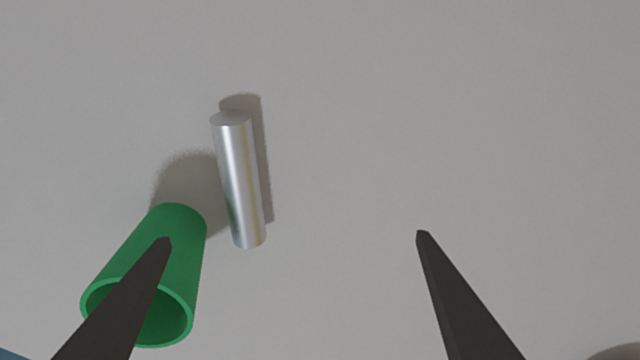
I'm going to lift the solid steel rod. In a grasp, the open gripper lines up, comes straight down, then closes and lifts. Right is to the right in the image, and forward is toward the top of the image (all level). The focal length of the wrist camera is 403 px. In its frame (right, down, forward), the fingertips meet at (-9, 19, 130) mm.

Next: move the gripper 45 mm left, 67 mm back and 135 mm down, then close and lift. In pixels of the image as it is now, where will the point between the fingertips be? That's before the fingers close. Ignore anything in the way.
(241, 179)

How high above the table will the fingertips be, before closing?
9 mm

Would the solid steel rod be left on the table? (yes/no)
no

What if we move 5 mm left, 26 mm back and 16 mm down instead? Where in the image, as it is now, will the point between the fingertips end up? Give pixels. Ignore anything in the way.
(283, 261)

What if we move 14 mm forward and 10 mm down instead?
(292, 184)

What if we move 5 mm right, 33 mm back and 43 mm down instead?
(310, 229)

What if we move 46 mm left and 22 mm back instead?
(164, 286)

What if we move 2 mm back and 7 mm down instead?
(294, 229)

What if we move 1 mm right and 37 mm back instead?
(298, 313)
